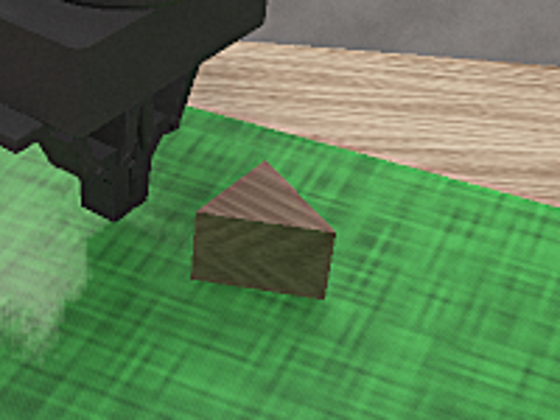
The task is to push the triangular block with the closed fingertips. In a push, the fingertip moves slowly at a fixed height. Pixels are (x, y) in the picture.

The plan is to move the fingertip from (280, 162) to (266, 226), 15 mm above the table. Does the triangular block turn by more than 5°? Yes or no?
Yes
